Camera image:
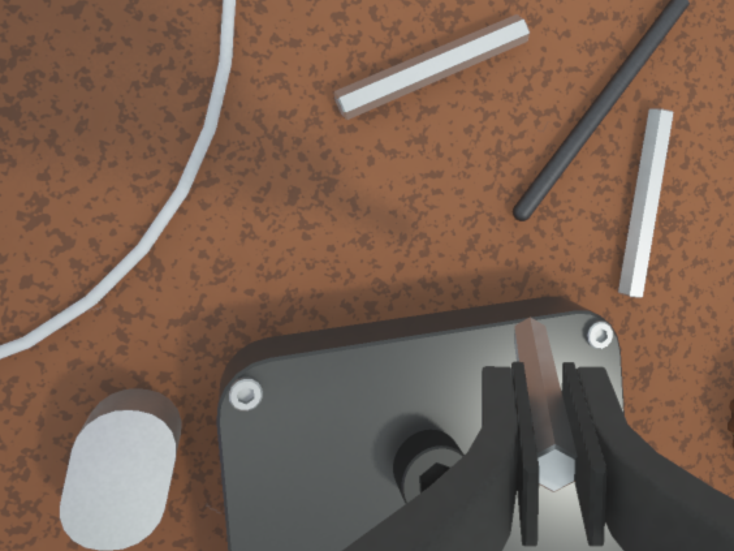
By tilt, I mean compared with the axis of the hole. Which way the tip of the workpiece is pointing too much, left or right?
It points too much to the right.
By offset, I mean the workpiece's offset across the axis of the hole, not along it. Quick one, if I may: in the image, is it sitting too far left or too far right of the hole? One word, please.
right
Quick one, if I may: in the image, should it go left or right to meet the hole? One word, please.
left
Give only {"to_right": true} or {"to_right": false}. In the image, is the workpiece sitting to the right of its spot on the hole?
{"to_right": true}
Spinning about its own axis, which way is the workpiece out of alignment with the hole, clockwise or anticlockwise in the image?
It's out clockwise.
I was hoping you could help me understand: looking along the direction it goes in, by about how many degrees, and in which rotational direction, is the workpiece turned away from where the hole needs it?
4° clockwise
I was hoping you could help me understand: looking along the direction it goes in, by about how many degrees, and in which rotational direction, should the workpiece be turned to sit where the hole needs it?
4° counterclockwise
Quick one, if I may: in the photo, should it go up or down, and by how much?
Down, 29.1 mm
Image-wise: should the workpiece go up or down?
Down
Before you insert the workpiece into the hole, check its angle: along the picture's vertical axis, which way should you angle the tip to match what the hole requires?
Down
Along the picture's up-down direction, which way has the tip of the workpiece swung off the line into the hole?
Upward
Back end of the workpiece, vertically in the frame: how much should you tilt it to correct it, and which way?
7°, up
